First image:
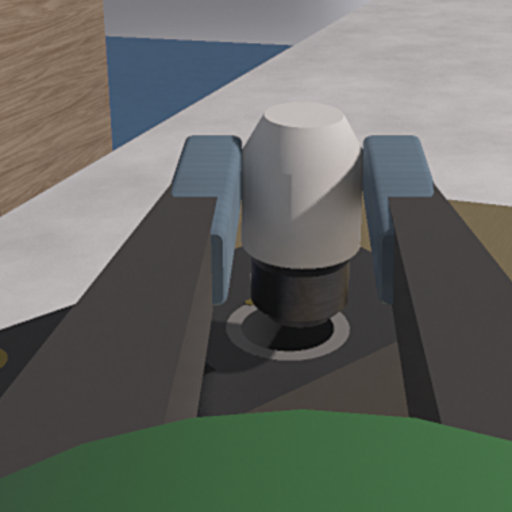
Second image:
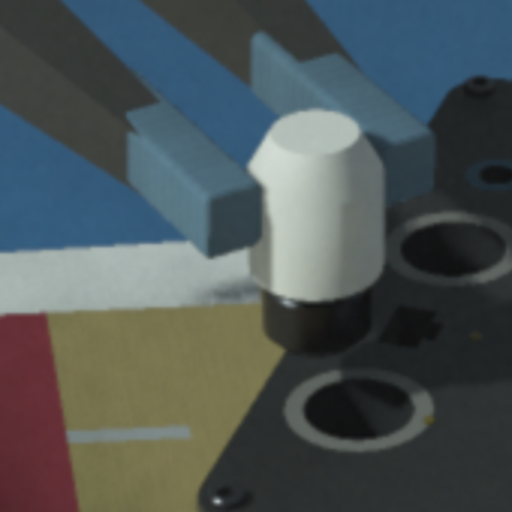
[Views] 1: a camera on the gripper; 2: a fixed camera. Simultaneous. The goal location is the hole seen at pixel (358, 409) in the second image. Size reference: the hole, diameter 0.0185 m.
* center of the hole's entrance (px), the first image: (287, 327)
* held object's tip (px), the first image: (299, 309)
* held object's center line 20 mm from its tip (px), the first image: (301, 210)
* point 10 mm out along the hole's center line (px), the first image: (288, 281)
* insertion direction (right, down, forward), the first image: [-0.02, 0.97, 0.26]
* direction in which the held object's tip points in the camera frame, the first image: [-0.02, 0.97, 0.26]
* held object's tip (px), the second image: (317, 337)
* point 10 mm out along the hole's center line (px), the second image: (358, 358)
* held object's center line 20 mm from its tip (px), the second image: (315, 232)
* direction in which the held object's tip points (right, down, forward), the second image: [0.06, 0.77, 0.63]
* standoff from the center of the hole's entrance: 9.3 mm
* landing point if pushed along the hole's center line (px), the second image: (317, 384)
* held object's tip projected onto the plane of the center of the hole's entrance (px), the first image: (298, 354)
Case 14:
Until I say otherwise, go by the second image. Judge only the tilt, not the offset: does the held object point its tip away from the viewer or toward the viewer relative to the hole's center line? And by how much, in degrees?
0°
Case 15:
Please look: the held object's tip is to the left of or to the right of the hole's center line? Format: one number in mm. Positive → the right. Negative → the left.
-6.8
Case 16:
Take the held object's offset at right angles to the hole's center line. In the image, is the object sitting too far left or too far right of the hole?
Left
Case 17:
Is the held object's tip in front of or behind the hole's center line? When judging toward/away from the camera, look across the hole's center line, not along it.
behind
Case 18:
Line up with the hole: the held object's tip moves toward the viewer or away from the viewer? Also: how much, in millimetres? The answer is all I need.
toward, 7.6 mm
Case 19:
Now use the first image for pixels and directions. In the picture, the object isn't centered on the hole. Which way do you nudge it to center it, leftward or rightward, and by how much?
Leftward, 2.1 mm
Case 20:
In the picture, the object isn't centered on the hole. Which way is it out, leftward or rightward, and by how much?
Rightward, 2.1 mm
